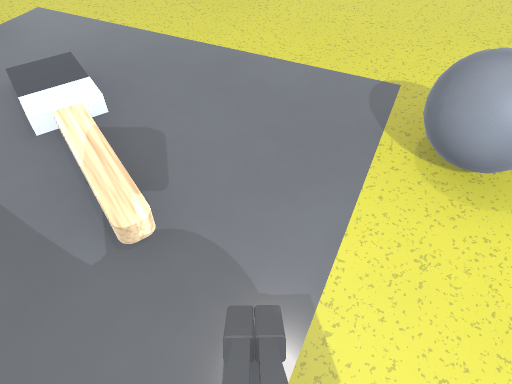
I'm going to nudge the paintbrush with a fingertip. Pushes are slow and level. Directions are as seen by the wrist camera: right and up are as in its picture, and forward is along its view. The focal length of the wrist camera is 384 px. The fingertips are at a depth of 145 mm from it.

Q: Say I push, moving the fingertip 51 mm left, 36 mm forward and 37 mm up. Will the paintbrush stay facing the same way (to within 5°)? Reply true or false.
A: true

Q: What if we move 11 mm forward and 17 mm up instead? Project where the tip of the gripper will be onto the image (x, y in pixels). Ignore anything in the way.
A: [254, 267]
